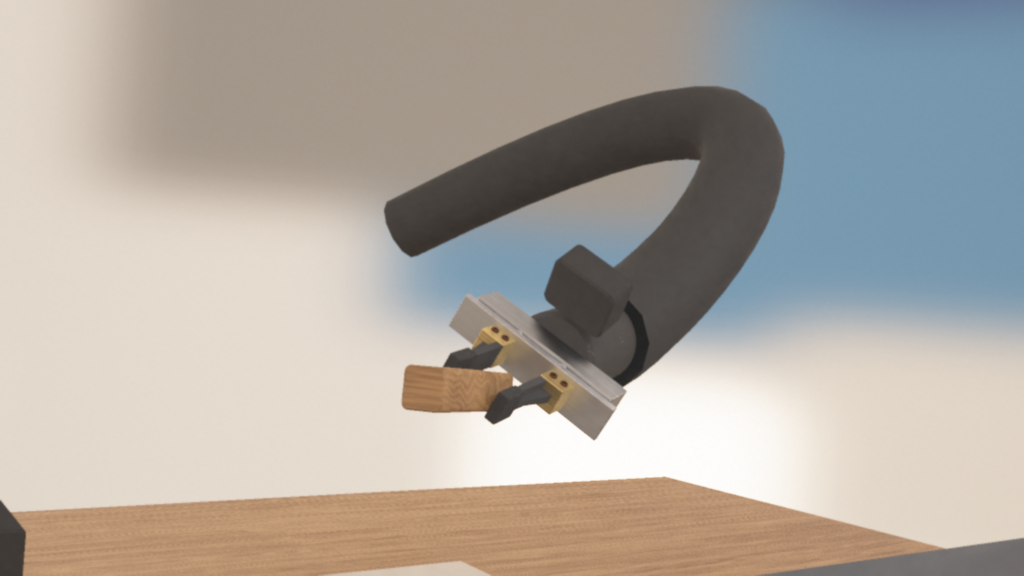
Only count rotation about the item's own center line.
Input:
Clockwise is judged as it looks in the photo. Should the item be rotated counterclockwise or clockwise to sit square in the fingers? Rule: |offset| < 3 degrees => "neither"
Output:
Clockwise
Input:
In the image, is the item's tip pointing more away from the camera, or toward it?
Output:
Toward
